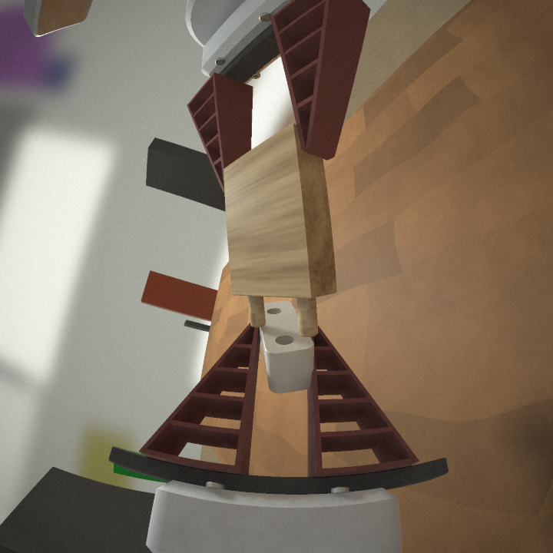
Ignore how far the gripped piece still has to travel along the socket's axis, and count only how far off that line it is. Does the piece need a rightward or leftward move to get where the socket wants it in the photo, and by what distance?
Leftward, 0.6 mm
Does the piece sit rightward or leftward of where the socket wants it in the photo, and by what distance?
Rightward, 0.6 mm
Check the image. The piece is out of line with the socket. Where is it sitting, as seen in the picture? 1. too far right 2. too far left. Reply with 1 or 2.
1
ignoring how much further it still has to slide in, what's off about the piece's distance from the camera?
it's too close
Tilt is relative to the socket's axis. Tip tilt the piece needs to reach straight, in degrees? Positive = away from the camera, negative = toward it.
+14°
